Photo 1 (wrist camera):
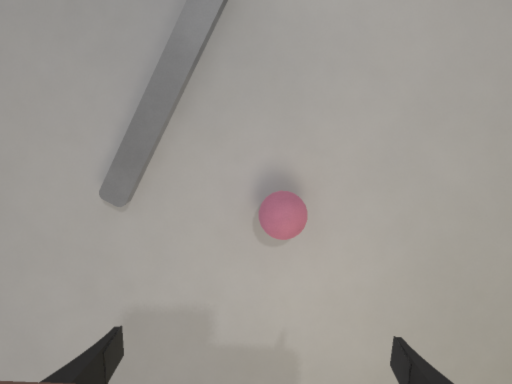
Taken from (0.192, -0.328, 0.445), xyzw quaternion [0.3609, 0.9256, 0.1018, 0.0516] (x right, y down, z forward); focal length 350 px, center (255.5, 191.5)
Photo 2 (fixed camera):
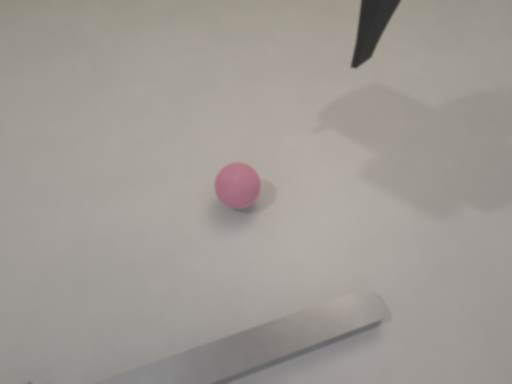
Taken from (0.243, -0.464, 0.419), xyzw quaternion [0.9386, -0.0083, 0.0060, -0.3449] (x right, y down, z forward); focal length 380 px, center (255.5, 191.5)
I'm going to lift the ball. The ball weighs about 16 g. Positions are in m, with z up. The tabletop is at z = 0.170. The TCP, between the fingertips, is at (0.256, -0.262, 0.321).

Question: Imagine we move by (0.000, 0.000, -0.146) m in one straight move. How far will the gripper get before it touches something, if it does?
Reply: All the way
